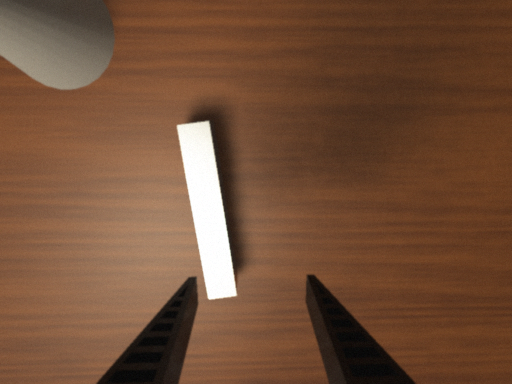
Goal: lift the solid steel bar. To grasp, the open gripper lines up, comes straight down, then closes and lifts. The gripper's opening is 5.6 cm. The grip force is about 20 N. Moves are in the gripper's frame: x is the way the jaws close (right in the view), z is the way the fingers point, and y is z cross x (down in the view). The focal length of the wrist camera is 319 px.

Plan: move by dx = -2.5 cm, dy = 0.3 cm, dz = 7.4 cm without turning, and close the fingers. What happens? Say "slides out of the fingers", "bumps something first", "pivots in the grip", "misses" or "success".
success

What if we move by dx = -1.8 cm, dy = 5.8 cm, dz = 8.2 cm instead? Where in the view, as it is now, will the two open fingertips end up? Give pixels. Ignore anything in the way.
(194, 299) and (263, 298)

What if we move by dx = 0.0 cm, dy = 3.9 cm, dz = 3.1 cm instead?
(208, 317) and (295, 316)

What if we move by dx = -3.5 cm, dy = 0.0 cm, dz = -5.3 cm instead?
(75, 374) and (235, 370)

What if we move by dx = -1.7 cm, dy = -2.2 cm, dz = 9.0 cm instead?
(192, 201) and (264, 200)
